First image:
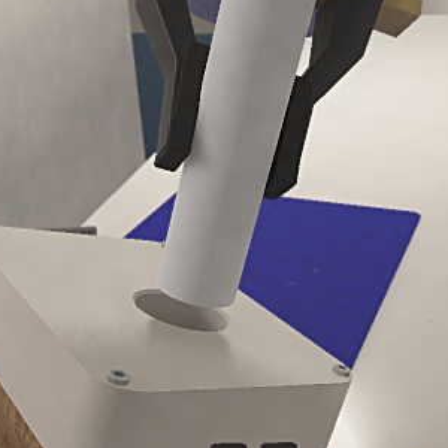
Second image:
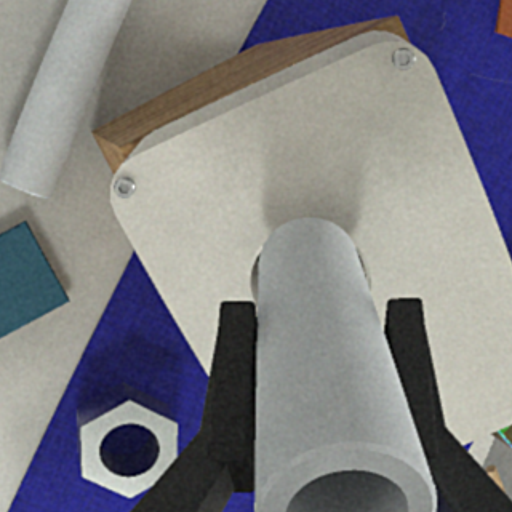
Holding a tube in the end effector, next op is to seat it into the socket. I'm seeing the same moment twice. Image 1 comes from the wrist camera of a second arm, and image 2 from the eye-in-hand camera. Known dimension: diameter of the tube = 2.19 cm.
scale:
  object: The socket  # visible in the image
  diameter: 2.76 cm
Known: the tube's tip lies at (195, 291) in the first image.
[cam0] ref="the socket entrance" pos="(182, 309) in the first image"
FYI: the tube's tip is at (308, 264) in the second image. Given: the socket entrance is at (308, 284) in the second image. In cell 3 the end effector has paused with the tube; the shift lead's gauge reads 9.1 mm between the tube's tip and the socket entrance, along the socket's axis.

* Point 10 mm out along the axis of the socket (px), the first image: (191, 277)
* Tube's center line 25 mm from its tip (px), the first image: (217, 203)
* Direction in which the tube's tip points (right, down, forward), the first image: [-0.24, 0.91, 0.33]
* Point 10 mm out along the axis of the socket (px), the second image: (309, 303)
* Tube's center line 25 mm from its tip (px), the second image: (316, 313)
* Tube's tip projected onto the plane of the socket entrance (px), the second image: (307, 249)
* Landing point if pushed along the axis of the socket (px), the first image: (186, 321)

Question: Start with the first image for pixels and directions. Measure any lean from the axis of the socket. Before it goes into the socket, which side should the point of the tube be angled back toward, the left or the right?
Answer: It should be angled back toward the left.

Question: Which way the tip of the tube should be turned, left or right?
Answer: It should be turned to the left.

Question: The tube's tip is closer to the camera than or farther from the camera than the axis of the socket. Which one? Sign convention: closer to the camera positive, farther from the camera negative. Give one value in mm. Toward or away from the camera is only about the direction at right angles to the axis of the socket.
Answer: 8.8

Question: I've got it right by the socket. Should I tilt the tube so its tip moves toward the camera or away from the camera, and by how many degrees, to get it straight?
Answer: Tip toward the camera, 2°

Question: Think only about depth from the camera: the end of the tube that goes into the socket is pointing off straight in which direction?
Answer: Away from the camera

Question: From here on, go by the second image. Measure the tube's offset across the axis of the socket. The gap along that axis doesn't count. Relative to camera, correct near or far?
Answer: Far

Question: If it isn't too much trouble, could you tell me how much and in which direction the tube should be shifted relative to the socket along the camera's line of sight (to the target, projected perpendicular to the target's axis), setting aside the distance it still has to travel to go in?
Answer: 9.0 mm away from the camera
